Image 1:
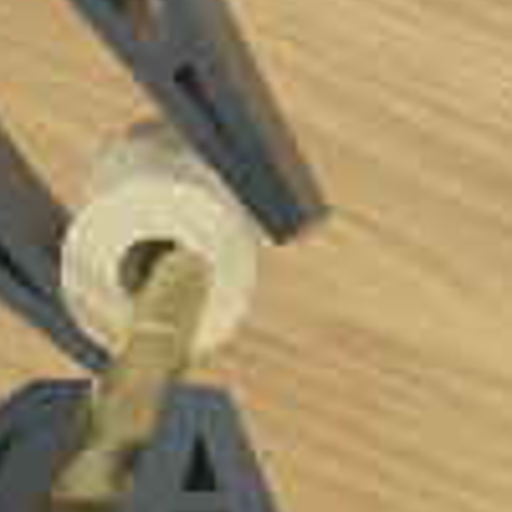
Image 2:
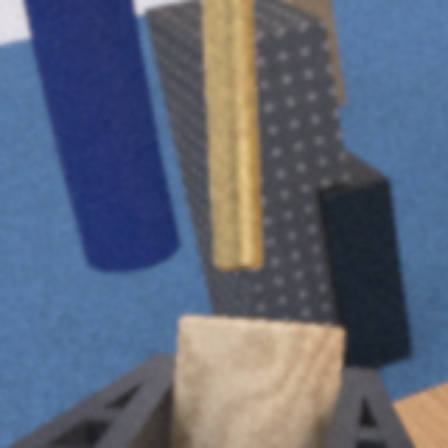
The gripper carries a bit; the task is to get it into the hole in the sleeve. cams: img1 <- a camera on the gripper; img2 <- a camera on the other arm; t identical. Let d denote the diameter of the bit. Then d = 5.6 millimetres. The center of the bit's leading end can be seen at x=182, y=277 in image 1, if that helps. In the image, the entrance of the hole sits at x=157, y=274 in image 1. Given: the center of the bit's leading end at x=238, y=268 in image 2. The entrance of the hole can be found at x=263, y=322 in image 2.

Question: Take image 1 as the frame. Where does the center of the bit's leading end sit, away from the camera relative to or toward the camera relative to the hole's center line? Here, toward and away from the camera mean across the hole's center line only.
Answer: Toward
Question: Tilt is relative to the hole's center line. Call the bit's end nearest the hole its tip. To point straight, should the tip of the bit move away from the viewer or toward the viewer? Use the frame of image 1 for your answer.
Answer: toward
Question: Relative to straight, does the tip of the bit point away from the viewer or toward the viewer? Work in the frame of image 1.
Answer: away
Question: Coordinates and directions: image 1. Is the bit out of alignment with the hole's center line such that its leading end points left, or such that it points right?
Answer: Right
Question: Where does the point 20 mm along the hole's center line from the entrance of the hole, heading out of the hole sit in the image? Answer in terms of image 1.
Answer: x=140, y=354
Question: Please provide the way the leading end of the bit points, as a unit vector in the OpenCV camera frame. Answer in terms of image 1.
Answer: [-0.06, -0.15, 0.99]
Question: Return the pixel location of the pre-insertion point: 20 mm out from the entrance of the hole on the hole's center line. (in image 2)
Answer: x=277, y=145
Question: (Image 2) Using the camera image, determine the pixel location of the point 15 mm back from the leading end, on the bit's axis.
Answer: x=233, y=134
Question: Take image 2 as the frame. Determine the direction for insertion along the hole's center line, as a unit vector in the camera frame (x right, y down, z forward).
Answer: [-0.08, 1.00, -0.01]
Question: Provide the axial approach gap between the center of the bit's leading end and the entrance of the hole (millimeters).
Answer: 5.9 mm
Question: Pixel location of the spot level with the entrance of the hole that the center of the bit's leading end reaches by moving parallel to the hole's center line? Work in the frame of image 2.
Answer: x=234, y=320
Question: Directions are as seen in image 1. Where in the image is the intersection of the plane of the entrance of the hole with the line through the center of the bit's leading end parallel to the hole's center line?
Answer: x=186, y=256
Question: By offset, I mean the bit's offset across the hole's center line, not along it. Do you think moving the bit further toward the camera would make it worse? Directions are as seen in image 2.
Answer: No
